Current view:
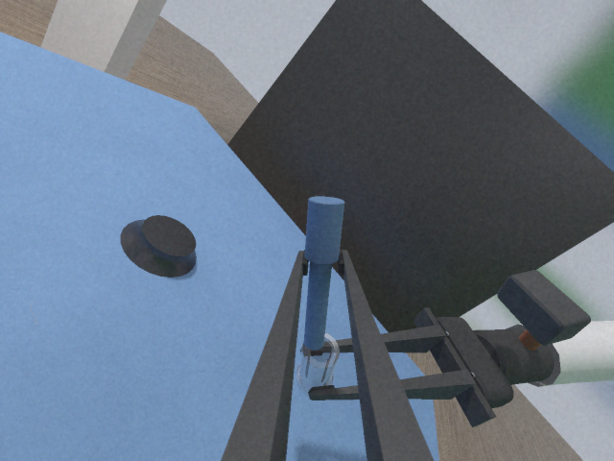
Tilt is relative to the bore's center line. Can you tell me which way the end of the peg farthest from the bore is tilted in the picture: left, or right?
Left
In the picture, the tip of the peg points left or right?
right
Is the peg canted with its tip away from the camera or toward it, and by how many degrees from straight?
Tip toward the camera, 23°
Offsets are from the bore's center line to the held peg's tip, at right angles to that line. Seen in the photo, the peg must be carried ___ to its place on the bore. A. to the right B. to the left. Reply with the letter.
A
